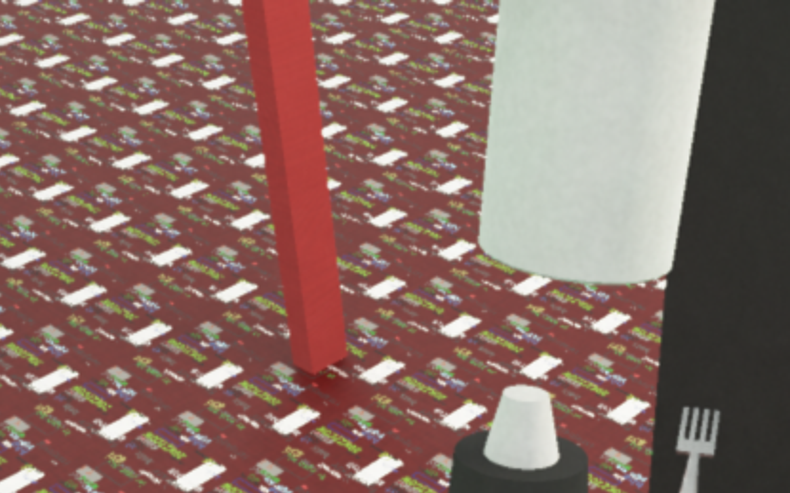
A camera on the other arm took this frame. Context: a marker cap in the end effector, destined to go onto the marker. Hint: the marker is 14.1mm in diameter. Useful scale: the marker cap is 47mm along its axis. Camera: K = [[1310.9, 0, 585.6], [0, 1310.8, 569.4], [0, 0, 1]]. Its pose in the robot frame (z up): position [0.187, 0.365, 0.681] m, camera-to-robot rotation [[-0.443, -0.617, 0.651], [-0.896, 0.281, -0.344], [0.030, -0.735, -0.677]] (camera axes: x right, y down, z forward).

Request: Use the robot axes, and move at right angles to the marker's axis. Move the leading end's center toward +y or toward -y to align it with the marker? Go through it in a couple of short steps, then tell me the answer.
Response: Move to the right ≈ -3.4 mm, along [-0.47, -0.88, -0.06]
Move further from the camera ≈ -3.9 mm, along [0.86, -0.44, -0.26]
y: -3.4 × -0.88 + -3.9 × -0.44 = 4.7 mm
=> +y

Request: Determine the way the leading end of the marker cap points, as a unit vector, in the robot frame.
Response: [-0.16, 0.19, -0.97]

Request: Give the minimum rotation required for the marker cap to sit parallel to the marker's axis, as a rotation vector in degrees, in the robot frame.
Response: [-1, 2, 1]

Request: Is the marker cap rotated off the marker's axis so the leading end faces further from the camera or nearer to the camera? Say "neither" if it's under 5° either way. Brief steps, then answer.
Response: Leading end at [575, 254]
20 mm back along its center line: [604, 18]
If it were straight, that would be at [597, 17]
The difference has a component of 0.7 px nearer to the camera
At about 1.05 px/mm, that's 0.7 / 1.05 = 0.7 mm
Its back end leans asin(0.7 / 20) = 2° that way, so its leading end points further from the camera
=> neither

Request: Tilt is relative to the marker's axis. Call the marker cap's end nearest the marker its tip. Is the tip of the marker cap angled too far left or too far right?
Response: Too far left

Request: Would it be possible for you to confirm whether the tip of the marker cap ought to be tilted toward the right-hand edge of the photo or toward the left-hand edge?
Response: It ought to be tilted toward the right-hand edge.

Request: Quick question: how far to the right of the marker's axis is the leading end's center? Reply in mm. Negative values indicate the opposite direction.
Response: 3.4

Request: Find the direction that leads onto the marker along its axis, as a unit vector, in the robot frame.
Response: [-0.20, 0.18, -0.96]

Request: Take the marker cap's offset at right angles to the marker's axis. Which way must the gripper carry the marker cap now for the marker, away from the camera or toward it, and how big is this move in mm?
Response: Toward the camera, 3.9 mm.

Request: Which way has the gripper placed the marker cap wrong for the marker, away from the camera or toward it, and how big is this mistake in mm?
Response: Away from the camera, 3.9 mm.

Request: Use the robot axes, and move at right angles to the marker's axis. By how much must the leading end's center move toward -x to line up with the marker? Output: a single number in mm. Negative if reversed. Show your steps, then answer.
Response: Move to the right ≈ -3.4 mm, along [-0.47, -0.88, -0.06]
Move further from the camera ≈ -3.9 mm, along [0.86, -0.44, -0.26]
x: -3.4 × -0.47 + -3.9 × 0.86 = -1.8 mm
=> 1.8

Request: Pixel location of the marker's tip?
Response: [526, 393]

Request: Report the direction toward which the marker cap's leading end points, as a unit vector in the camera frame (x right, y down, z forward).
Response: [-0.13, 0.87, 0.49]

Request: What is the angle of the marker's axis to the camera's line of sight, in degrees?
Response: 70°

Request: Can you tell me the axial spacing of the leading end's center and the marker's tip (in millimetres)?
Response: 12.3 mm

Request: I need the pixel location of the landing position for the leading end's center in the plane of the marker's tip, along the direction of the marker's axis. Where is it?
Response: [563, 383]
